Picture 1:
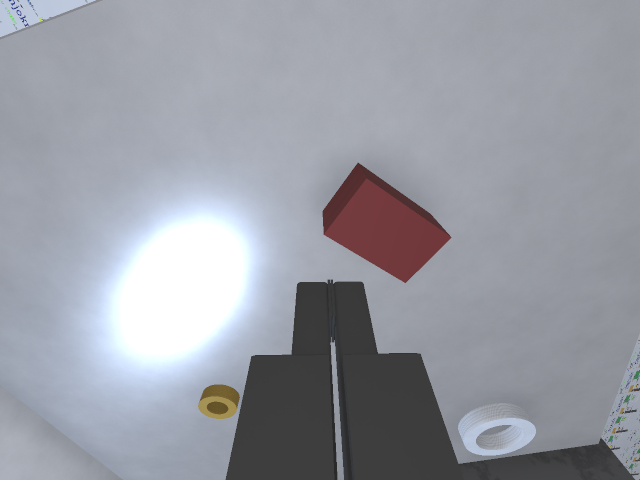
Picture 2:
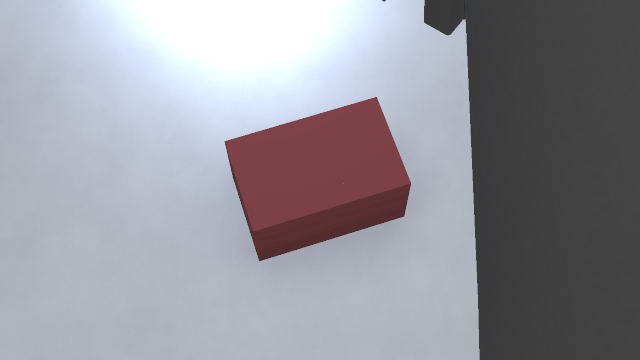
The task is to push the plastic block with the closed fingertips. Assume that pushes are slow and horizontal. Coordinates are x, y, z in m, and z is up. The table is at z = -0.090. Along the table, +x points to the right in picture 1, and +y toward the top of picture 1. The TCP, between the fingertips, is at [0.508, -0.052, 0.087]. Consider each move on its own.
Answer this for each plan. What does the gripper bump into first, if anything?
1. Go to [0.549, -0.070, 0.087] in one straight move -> Nothing
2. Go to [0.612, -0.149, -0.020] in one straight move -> Nothing
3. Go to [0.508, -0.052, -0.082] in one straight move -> The plastic block
